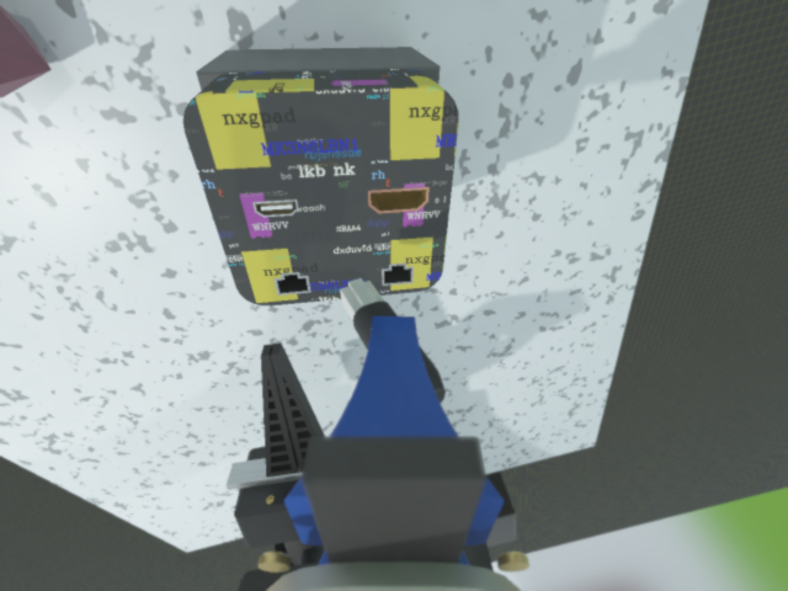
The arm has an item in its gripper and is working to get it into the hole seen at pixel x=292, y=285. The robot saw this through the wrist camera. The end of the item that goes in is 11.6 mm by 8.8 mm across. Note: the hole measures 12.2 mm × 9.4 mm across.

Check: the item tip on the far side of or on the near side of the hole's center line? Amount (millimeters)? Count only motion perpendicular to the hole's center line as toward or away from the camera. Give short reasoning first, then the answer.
Tip at (355,291), hole at (292,285)
Gap along the axis ≈ 22.0 mm
Pushed straight in, it lands at (351,258)
Its miss has a component of 26.7 px to the near side
Scale that way ≈ 1.93 px/mm
Offset = 26.7 / 1.93 = 13.8 mm
Answer: 13.8 mm to the near side
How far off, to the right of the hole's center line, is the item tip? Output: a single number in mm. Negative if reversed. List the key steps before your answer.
Tip at (355,291), hole at (292,285)
Gap along the axis ≈ 22.0 mm
Pushed straight in, it lands at (351,258)
Its miss has a component of 59.0 px right
Scale that way ≈ 2.4 px/mm
Offset = 59.0 / 2.4 = 24.6 mm
Answer: 24.6
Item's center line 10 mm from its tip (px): (365,307)
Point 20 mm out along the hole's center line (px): (290,316)
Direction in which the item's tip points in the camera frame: [-0.44, -0.57, 0.69]
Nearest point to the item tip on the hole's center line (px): (289,320)
